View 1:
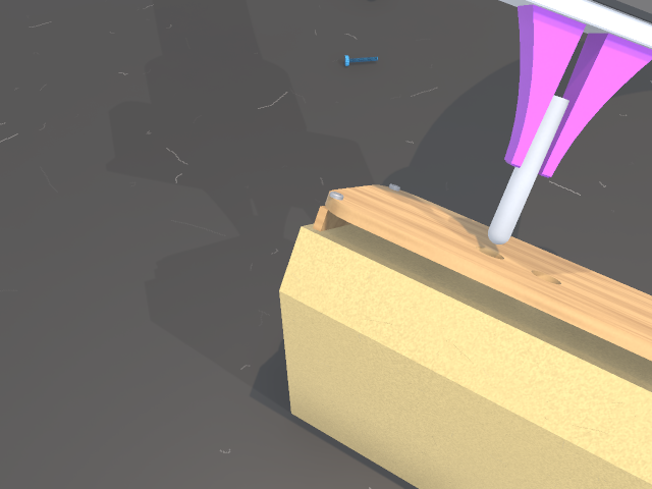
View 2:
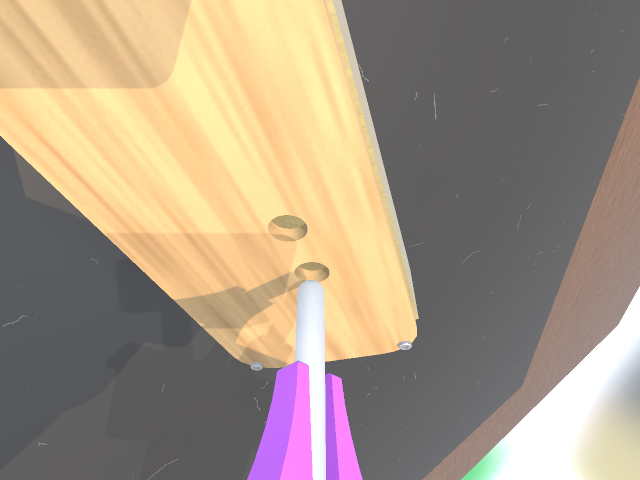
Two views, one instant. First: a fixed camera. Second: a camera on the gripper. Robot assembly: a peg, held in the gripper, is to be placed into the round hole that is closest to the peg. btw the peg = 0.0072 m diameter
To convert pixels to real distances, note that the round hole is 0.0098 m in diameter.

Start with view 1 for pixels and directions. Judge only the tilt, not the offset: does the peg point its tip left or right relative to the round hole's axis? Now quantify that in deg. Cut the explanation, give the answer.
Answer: 0°
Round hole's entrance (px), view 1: [489, 252]
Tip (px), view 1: [494, 243]
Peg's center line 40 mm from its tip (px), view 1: [545, 125]
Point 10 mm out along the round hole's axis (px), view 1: [501, 224]
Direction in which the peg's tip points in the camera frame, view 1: [-0.32, 0.91, 0.27]
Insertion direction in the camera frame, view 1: [-0.32, 0.91, 0.28]
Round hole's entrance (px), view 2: [312, 272]
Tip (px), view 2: [311, 282]
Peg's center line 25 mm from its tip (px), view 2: [309, 370]
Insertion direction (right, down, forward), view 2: [0.00, -0.76, 0.65]
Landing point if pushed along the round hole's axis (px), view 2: [311, 272]
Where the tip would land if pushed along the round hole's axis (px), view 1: [490, 253]
